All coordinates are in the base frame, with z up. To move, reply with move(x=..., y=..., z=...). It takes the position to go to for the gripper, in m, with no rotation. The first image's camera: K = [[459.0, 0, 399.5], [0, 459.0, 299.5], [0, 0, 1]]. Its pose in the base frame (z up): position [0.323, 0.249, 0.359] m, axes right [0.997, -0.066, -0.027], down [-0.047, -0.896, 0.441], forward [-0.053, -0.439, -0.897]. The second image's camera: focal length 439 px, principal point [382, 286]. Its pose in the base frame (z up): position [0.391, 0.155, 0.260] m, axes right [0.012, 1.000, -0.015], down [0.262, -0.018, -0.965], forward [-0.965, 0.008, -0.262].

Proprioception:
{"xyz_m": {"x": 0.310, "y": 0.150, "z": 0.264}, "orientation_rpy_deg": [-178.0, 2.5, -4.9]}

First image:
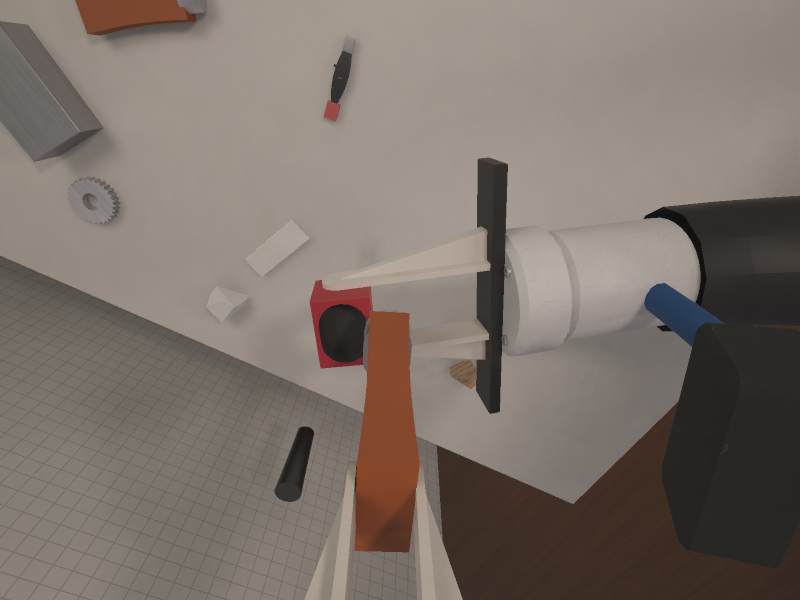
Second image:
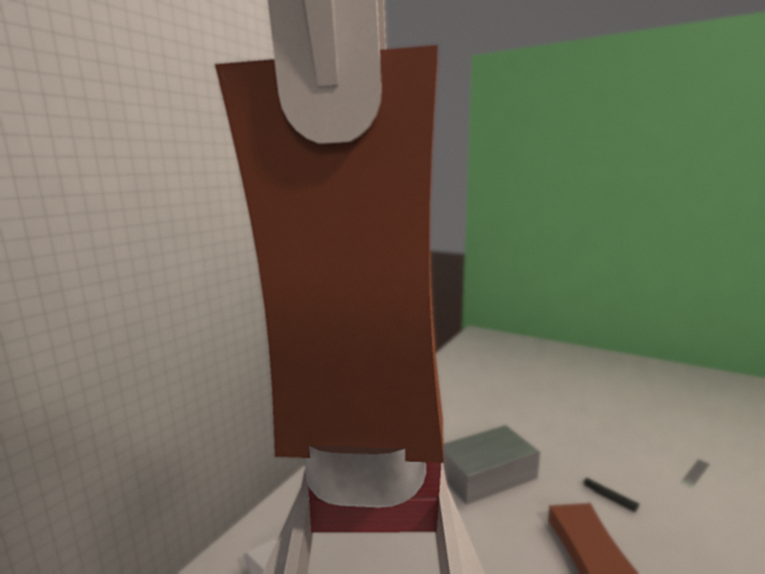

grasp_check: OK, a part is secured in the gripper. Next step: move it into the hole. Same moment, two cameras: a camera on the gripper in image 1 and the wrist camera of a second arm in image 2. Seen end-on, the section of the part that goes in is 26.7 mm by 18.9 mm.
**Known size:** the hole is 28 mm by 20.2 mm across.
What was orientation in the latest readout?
[-178.0, 2.5, -4.9]

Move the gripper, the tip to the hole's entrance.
move(x=0.292, y=0.152, z=0.264)
